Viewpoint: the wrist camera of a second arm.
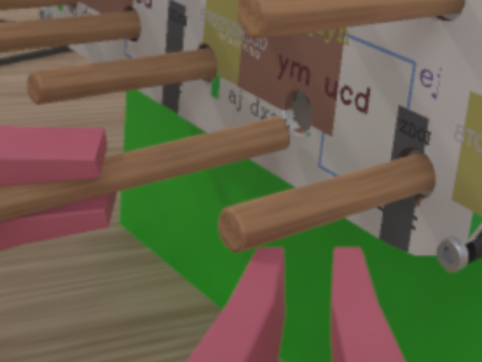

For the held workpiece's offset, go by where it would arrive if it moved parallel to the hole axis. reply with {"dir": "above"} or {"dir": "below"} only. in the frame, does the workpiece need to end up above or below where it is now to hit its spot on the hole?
{"dir": "above"}

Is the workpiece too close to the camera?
No.

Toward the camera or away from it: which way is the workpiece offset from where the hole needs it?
Away

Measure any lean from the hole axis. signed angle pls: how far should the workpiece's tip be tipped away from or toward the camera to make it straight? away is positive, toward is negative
+24°

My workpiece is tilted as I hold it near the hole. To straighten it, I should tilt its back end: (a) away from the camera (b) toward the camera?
b

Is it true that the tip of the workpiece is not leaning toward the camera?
No
